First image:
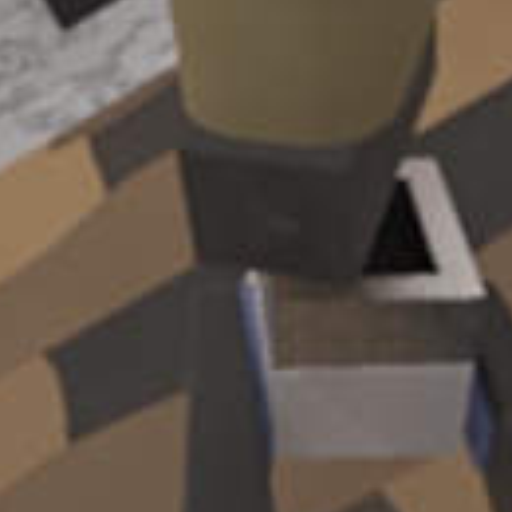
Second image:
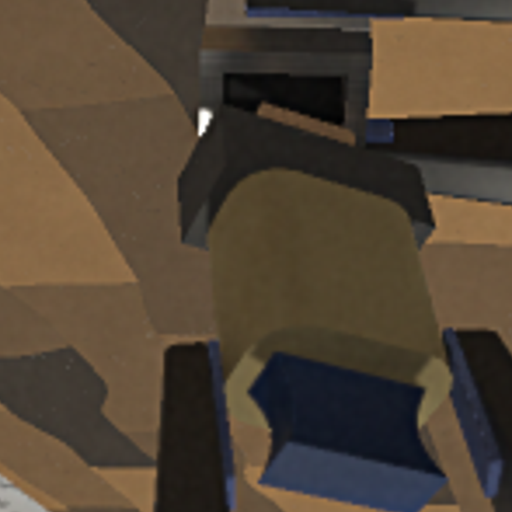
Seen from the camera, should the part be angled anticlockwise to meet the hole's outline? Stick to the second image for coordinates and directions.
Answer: Yes
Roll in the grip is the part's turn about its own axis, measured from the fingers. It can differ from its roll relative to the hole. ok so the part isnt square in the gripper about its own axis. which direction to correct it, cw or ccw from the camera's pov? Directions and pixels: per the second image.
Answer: ccw
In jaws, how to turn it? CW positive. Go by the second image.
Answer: -23.2°
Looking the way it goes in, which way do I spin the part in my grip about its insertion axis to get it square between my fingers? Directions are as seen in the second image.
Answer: Counterclockwise
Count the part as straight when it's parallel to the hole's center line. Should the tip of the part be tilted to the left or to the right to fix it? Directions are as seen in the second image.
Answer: The tip should be tilted to the right.
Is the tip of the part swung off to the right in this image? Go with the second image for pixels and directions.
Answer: No.
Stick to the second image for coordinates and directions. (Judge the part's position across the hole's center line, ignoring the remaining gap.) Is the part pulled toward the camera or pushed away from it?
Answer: pushed
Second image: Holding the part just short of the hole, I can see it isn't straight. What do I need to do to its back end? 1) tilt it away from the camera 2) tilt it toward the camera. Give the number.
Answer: 2
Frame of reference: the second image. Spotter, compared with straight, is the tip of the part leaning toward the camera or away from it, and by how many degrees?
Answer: Toward the camera, 8.2°
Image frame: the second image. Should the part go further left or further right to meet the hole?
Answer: left
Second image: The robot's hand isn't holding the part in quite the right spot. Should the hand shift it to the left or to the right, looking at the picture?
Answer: It should shift it to the left.
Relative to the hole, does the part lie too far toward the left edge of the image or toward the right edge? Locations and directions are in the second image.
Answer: It lies too far toward the right edge.
